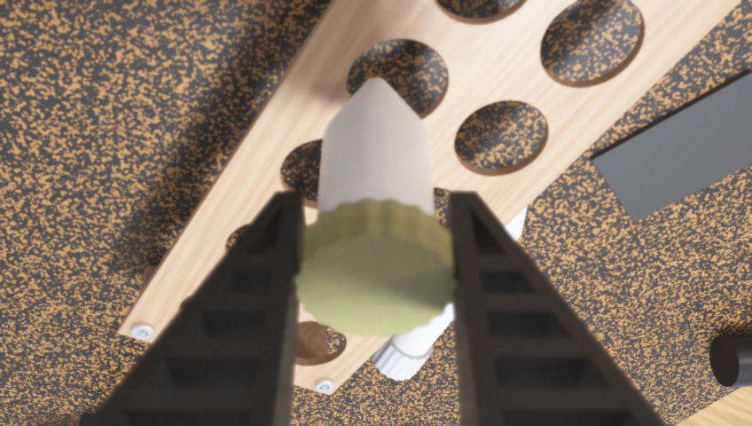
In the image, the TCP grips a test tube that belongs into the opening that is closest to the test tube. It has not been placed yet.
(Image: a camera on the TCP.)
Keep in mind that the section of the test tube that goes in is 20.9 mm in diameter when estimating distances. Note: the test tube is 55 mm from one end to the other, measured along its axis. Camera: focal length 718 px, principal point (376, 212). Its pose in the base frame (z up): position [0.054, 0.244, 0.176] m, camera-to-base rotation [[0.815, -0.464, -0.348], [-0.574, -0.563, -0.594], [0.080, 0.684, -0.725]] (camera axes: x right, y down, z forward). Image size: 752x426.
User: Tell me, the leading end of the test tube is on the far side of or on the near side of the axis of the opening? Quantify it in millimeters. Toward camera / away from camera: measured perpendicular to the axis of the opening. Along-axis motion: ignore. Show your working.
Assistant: Tip at (375, 87), opening at (397, 84)
Gap along the axis ≈ 2.7 mm
Pushed straight in, it lands at (375, 80)
Its miss has a component of 7.7 px to the near side
Scale that way ≈ 3.89 px/mm
Offset = 7.7 / 3.89 = 2.0 mm
Answer: near side, 2.0 mm
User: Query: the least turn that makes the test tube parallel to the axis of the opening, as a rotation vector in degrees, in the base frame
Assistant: [1, 5, 0]
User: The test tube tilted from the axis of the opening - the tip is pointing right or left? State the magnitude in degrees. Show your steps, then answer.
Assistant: Tip at (375, 87)
50 mm back along its center line: (375, 265)
If it were straight, that would be at (400, 258)
The difference has a component of 25.4 px left
At about 6.08 px/mm, that's 25.4 / 6.08 = 4.2 mm
Its tail end leans asin(4.2 / 50) = 5° that way, so its tip points right
Answer: right, 5°
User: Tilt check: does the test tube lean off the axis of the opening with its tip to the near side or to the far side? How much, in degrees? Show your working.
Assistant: If it were straight, the test tube would be seen about 34° from end-on
It's seen about 35° from end-on
Its tail end leans 35 - 34 = 1° to the far side, so its tip points to the near side
Answer: near side, 1°
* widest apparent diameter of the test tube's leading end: 24 px
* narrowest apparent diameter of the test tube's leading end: 20 px
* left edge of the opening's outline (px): (347, 93)
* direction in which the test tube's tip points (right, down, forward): [0.00, -0.71, 0.71]
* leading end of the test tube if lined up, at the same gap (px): (399, 91)
